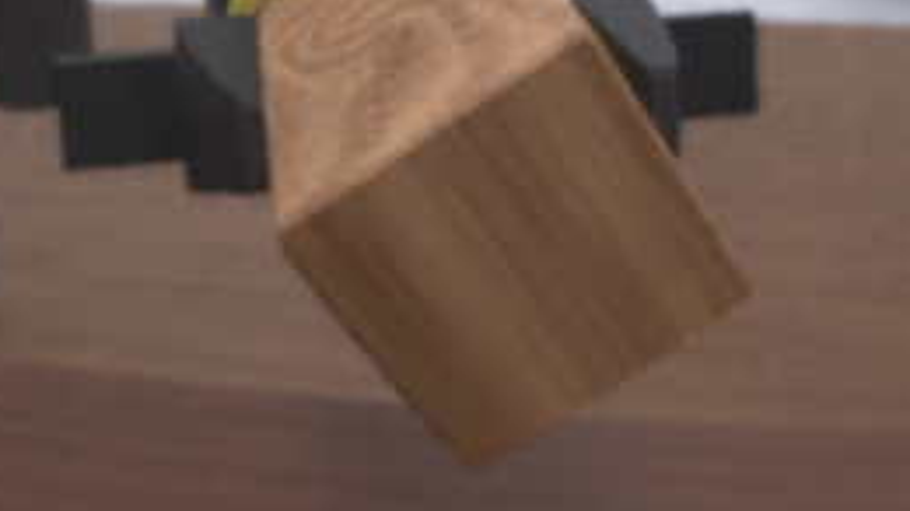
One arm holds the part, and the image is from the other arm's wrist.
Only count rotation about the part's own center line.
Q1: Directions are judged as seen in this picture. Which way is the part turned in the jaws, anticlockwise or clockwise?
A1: anticlockwise

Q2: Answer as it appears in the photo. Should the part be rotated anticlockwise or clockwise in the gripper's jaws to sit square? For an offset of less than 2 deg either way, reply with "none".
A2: clockwise

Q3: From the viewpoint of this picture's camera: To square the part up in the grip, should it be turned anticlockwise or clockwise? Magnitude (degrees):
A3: clockwise, 31 deg

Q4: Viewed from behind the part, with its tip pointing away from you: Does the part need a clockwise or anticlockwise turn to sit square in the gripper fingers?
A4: anticlockwise
